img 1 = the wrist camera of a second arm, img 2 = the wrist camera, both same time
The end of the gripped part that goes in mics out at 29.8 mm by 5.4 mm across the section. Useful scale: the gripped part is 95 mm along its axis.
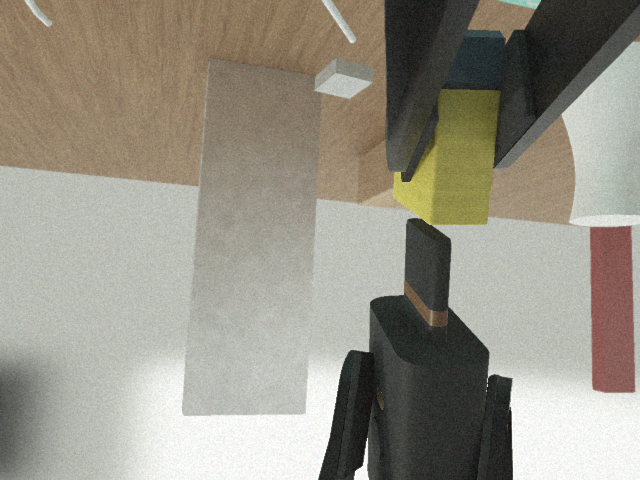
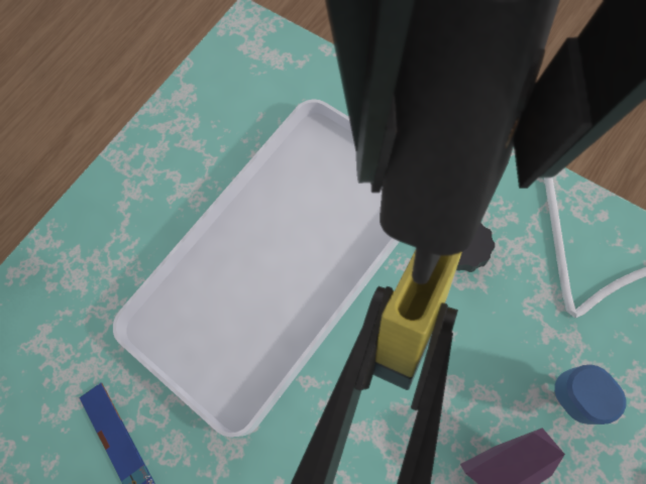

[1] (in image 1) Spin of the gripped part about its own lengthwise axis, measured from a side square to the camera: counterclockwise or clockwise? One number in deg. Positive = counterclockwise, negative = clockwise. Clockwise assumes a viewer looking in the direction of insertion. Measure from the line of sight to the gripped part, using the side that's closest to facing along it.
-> -18
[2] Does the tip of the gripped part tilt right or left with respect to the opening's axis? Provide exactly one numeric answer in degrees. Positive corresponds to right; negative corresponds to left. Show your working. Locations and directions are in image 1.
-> Tip at [427, 228]
50 mm back along its center line: [420, 384]
If it were straight, that would be at [416, 385]
The difference has a component of 4.2 px right
At about 3.29 px/mm, that's 4.2 / 3.29 = 1.3 mm
Its back end leans asin(1.3 / 50) = 1° that way, so its tip points left
Answer: -1
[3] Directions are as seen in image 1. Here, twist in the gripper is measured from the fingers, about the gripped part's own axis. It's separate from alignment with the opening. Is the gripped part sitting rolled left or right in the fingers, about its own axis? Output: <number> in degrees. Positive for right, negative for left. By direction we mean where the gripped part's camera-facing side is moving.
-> 29
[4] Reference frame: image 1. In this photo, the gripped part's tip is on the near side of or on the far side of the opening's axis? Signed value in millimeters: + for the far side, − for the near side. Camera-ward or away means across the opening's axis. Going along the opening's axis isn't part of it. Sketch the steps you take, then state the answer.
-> Image 1: tip at [427, 228], opening at [434, 209]
Image 2: tip at [433, 252], opening at [424, 279]
Let g be the gap along the axis, d the offset away from image 1's camera, and s the offset to the right in image 1
s ≈ -1.6 mm
In image 1 it looks 5.5 mm out along the axis: 0.98 g - 0.18 d = 5.5
In image 2 it looks 9.4 mm out along the axis: 0.6 g + 0.79 d - 0.12 s = 9.4
Solving: g = 6.8 mm, d = 6.5 mm
Answer: 6.5
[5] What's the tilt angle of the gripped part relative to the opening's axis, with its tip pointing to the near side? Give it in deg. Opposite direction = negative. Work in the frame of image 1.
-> 1
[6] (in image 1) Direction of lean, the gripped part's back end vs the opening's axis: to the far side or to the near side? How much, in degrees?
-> Far side, 1°
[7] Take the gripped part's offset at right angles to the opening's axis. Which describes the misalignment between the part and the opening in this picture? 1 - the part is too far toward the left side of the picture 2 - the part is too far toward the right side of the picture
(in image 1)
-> 1
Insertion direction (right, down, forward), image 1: [0.02, -0.97, -0.25]
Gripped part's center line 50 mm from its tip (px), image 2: [459, 129]
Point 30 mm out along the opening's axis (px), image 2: [439, 219]
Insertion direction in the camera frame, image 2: [0.00, 0.63, 0.77]
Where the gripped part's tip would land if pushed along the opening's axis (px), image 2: [430, 264]
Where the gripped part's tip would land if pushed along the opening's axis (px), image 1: [429, 205]
